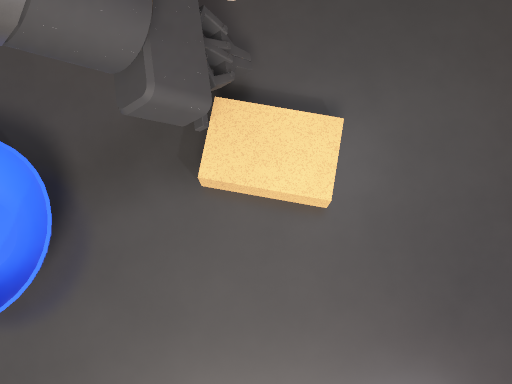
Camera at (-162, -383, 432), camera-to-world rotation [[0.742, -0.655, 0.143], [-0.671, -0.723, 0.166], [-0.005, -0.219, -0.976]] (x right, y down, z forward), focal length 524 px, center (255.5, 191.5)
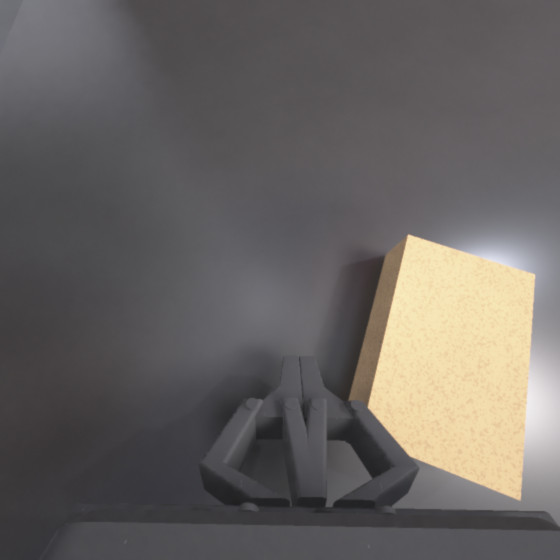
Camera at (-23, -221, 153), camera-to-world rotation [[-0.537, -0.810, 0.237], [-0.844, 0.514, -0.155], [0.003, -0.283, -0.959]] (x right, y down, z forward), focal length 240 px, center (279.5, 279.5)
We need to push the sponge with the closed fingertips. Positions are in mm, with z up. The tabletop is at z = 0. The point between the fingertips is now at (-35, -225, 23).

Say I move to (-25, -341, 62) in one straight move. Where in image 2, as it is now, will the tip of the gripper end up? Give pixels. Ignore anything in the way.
(510, 202)

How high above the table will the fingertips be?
62 mm

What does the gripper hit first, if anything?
Nothing
